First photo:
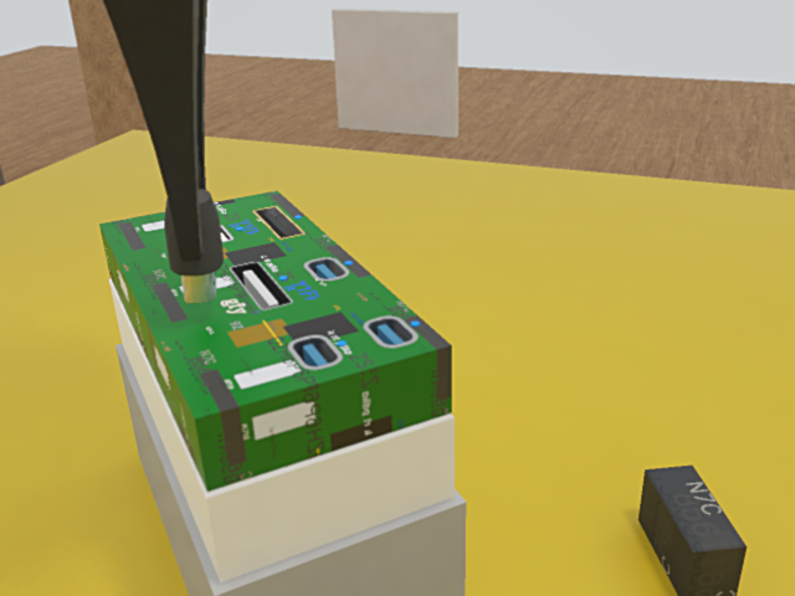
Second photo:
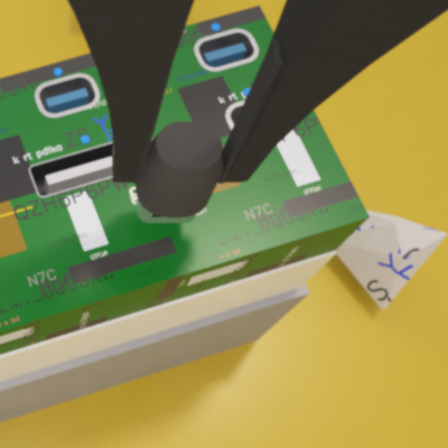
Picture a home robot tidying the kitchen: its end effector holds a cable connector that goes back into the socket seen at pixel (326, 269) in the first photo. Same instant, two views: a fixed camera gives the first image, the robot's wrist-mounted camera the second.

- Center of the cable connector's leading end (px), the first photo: x=201, y=292
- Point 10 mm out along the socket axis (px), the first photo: x=323, y=236
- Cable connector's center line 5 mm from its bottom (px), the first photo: x=198, y=274
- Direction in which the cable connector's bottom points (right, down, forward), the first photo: [0.01, 0.90, 0.44]
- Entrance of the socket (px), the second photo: x=67, y=95
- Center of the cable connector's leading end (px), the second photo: x=166, y=207
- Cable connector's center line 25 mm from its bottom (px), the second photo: x=188, y=145
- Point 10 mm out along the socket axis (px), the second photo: x=69, y=69
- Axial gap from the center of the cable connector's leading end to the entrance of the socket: 6.2 mm
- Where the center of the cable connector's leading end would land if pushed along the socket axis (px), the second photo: x=161, y=219
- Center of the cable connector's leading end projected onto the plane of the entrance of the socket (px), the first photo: x=204, y=314

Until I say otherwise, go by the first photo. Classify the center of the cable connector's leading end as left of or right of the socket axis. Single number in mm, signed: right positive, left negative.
-33.4

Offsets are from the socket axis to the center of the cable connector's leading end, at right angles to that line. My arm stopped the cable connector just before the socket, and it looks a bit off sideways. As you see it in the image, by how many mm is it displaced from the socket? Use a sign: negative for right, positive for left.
+33.4 mm

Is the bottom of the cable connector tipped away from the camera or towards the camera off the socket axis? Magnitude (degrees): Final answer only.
Towards, 1°

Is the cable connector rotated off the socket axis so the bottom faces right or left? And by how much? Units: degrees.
Left, 1°

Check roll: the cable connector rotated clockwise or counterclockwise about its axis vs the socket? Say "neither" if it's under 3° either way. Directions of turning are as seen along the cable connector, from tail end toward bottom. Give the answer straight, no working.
Clockwise

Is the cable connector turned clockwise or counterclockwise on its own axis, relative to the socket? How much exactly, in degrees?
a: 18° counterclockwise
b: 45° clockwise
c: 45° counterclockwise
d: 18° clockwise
d

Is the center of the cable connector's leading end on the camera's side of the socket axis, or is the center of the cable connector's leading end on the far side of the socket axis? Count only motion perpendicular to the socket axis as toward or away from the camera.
Camera's side

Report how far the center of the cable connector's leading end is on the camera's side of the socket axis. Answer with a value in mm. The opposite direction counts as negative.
+19.3

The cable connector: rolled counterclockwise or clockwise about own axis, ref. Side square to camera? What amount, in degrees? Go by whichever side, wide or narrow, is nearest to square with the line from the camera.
Clockwise, 7°
